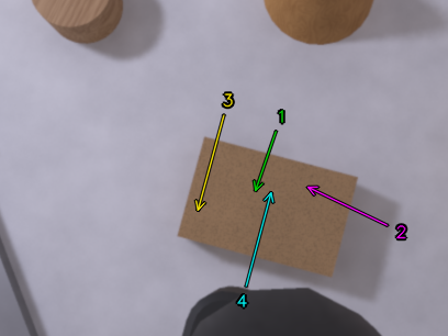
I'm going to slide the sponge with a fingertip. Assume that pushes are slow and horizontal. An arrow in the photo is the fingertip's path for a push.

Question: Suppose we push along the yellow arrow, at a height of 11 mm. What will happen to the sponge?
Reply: It slides, and turns counterclockwise by about 40° (seen from above).
